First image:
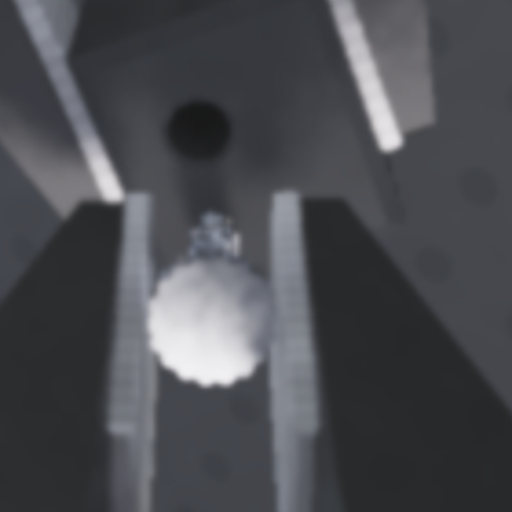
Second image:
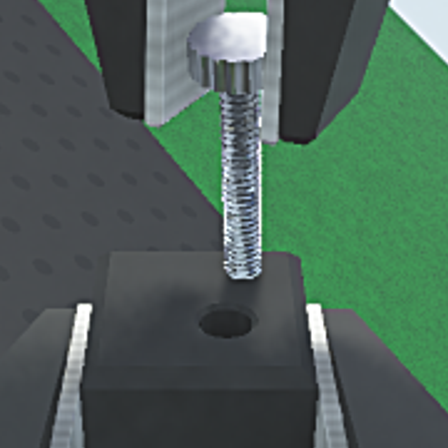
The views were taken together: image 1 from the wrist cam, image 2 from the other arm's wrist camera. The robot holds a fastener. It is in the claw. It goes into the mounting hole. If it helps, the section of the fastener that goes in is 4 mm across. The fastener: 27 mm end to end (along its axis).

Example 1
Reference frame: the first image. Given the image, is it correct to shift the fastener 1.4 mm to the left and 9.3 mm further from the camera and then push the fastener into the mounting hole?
Not yet. That move goes the wrong way. Swing the fastener's tail end 8° further from the camera, pivoting on its tip. Shift the fastener 1.4 mm to the left and 9.3 mm nearer to the camera. Then guide it straight in.
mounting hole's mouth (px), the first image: [199, 132]
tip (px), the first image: [214, 234]
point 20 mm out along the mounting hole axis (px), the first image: [196, 214]
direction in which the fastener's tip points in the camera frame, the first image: [0.00, -0.29, 0.96]
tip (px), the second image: [243, 269]
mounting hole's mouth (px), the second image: [226, 319]
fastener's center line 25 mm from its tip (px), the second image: [238, 60]
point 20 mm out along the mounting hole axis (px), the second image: [229, 138]
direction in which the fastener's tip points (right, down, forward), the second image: [0.05, 0.72, 0.69]
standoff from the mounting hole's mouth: 0.4 mm
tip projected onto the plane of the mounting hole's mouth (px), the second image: [243, 272]
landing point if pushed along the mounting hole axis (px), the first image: [214, 233]
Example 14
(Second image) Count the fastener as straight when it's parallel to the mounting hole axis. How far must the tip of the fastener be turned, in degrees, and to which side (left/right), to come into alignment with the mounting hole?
2 degrees, left
